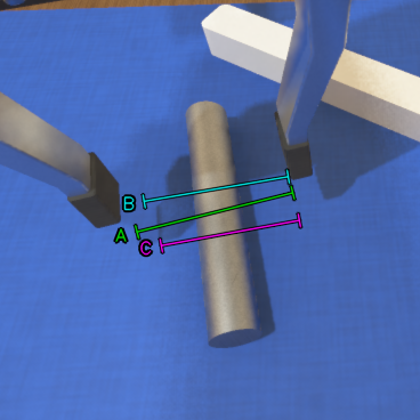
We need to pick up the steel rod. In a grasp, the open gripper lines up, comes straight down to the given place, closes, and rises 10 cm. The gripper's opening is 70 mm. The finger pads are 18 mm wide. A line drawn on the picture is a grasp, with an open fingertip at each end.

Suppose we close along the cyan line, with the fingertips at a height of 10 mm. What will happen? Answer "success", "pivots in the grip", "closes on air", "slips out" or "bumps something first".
success
